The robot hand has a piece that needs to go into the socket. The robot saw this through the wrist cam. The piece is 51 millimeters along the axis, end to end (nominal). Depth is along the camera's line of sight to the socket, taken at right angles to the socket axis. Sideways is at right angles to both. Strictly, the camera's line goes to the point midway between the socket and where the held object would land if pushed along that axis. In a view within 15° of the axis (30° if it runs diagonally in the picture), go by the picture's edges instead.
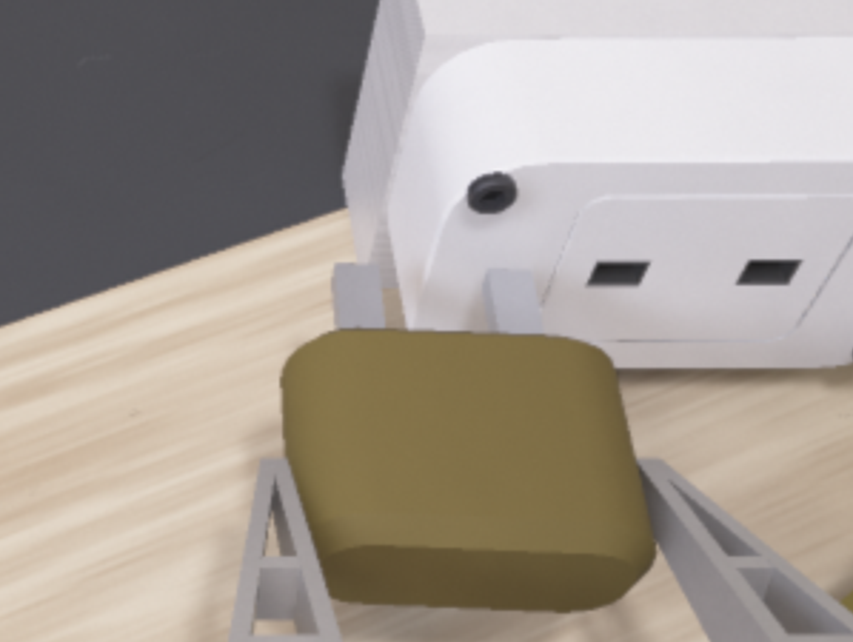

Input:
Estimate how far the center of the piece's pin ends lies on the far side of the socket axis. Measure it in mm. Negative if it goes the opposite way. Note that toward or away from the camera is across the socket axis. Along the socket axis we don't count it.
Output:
-17.3

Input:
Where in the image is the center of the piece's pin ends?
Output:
(429, 272)

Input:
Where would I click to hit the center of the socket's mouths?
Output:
(693, 273)

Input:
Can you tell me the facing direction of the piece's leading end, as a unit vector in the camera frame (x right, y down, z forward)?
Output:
[0.05, -0.80, 0.60]

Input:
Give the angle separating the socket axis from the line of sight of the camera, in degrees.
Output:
53

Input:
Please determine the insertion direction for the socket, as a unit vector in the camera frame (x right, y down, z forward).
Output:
[0.00, -0.80, 0.60]

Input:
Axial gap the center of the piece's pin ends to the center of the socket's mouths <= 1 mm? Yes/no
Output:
Yes

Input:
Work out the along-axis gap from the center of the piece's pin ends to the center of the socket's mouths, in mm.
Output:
0.8

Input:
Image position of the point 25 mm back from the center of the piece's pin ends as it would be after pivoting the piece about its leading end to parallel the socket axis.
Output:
(458, 412)

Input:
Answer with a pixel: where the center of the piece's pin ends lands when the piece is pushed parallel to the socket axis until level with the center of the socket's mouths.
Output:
(428, 268)
